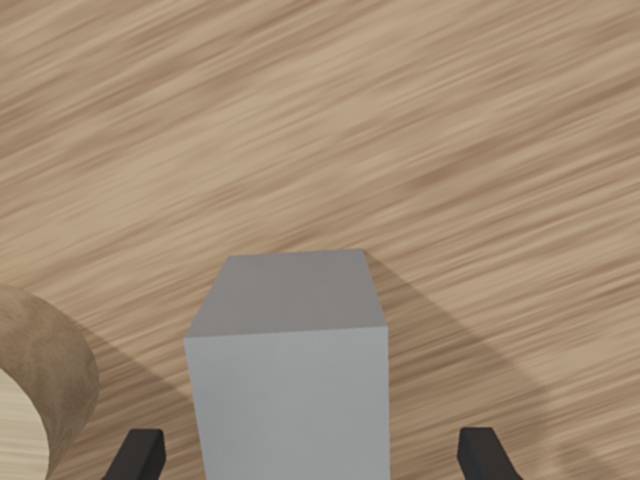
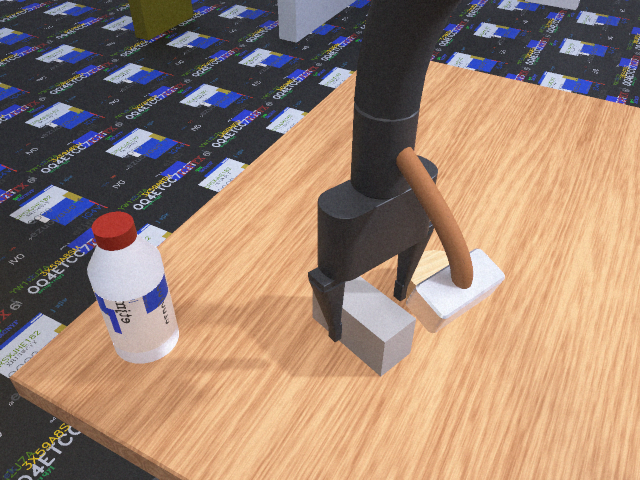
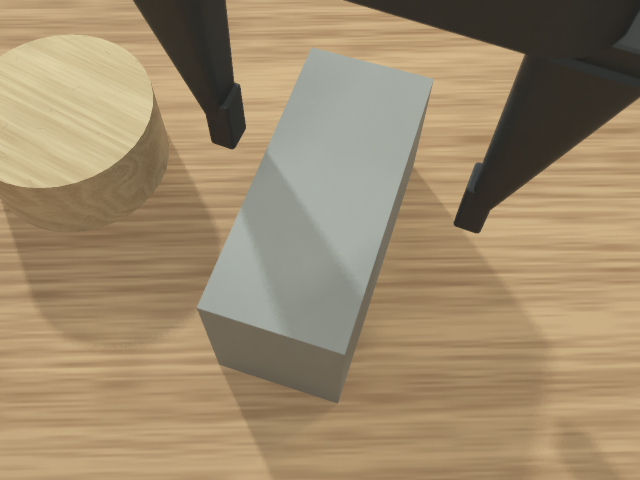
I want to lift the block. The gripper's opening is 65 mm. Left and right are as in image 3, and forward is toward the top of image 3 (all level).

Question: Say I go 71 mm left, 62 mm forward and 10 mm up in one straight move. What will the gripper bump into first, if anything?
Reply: The block
